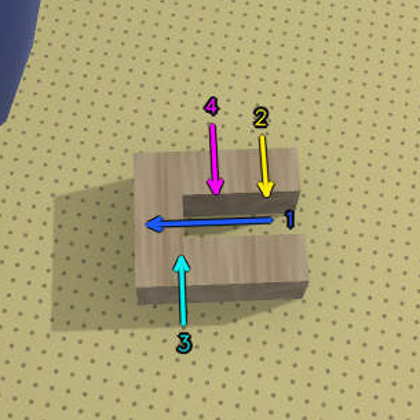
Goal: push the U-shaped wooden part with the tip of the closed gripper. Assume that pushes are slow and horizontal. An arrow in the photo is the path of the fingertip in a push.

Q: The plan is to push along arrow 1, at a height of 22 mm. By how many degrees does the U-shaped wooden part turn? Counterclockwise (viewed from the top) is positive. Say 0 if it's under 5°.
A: 0
